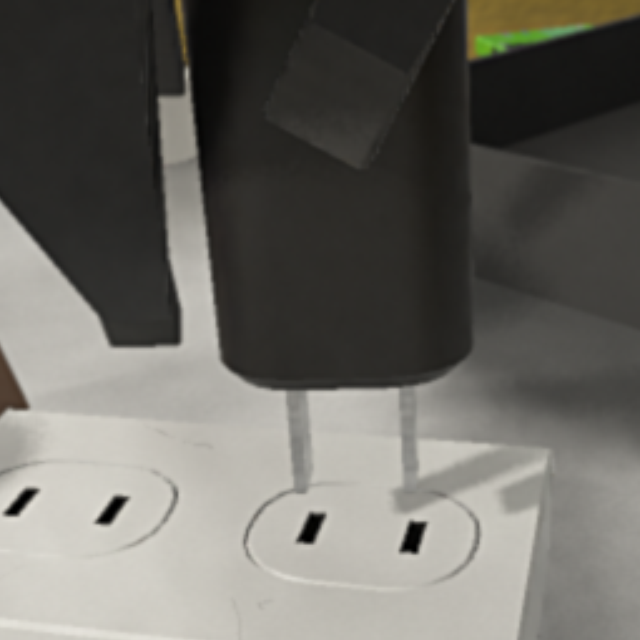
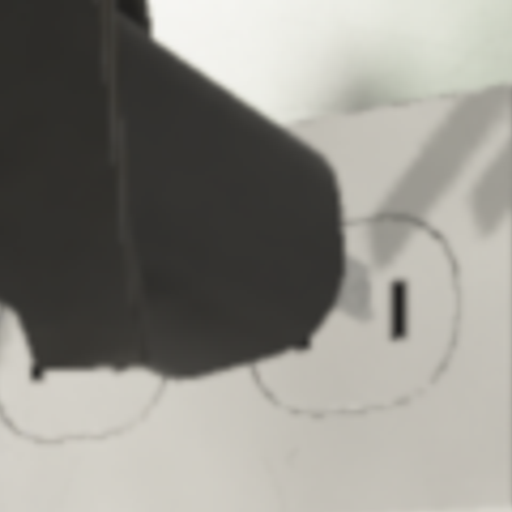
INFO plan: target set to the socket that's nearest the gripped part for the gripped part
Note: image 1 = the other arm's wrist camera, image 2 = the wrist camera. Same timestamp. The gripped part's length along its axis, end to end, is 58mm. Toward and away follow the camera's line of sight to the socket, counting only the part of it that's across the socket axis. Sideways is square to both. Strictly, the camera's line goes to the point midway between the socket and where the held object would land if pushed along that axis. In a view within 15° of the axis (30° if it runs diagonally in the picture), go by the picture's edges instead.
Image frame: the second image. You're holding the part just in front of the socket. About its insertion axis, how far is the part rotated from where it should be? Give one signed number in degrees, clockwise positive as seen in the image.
-7.5°

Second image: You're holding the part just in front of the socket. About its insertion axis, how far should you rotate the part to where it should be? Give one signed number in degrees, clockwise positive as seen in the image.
+7.5°

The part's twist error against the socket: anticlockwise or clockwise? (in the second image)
The twist error is anticlockwise.

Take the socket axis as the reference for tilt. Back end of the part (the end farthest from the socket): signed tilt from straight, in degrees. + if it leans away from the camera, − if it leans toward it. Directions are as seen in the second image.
4.1°

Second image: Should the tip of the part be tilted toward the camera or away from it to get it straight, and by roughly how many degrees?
Away from the camera, 4.1°

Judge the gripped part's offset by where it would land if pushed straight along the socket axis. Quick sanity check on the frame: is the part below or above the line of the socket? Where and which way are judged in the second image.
Below

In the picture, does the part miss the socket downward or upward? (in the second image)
It misses downward in the picture.

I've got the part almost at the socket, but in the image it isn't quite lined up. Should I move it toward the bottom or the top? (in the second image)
top

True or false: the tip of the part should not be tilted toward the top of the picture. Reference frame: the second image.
False

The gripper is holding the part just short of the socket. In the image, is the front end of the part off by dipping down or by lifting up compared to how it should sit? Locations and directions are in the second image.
down
